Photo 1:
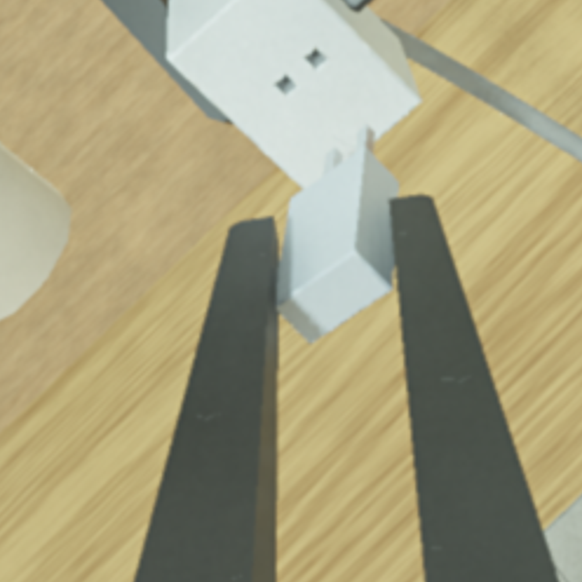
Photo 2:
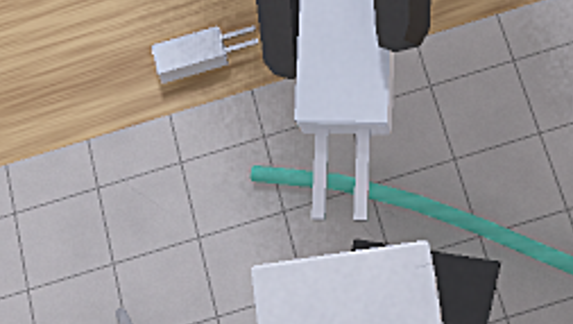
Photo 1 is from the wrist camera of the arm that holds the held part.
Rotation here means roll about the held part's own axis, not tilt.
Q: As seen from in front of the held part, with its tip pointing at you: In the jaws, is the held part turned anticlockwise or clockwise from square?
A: Clockwise
